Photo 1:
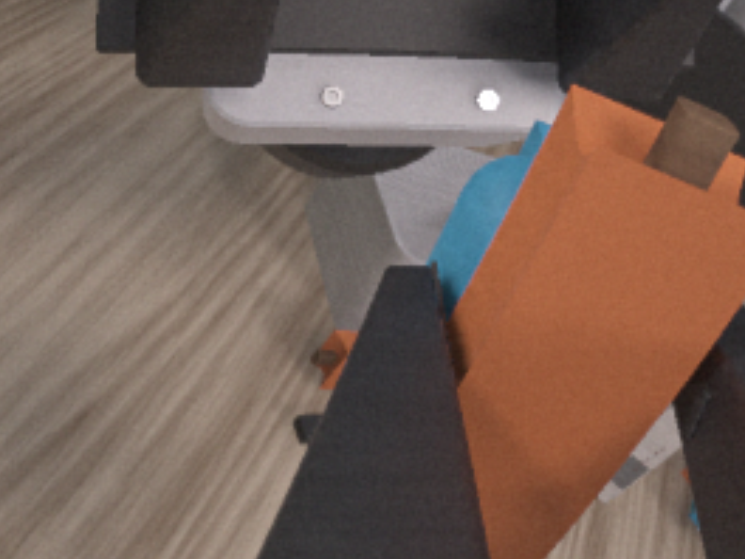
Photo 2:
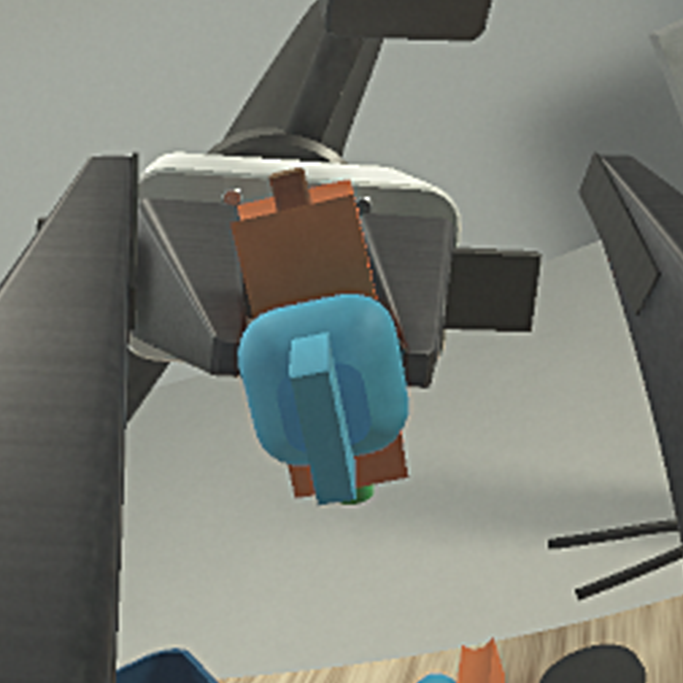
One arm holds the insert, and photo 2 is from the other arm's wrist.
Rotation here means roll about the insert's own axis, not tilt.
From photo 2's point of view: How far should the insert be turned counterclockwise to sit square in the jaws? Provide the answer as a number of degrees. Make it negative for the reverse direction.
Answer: -19
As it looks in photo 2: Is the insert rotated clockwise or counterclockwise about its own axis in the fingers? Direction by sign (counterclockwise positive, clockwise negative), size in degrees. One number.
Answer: 19
